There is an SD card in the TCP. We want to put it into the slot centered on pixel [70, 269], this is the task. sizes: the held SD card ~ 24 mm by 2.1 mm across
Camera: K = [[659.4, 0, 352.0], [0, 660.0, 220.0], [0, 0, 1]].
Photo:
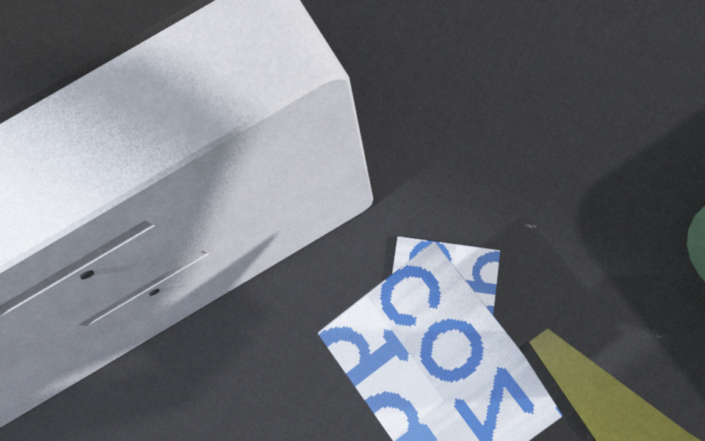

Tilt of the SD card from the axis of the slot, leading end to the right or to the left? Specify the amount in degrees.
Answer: Left, 5°
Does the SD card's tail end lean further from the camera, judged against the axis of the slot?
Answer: No
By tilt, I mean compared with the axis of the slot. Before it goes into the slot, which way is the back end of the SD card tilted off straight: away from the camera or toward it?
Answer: The back end is tilted 3° toward the camera.
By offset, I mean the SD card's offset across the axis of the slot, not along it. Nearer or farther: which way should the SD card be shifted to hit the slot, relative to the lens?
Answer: Nearer
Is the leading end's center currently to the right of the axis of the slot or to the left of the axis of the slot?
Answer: Right
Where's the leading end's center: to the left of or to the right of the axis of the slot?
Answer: Right
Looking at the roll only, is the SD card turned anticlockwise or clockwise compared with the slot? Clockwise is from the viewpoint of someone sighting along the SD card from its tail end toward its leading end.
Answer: Anticlockwise
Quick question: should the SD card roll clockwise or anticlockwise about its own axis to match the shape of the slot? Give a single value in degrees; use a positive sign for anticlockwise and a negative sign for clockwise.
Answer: -11
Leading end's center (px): (376, 287)
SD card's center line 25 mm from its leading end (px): (473, 418)
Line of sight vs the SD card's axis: 82°
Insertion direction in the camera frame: [-0.51, -0.84, 0.21]
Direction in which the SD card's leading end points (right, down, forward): [-0.59, -0.77, 0.24]
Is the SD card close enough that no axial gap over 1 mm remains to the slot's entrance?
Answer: No
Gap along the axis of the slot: 22.5 mm
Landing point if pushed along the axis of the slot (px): (307, 173)
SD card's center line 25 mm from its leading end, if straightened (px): (459, 427)
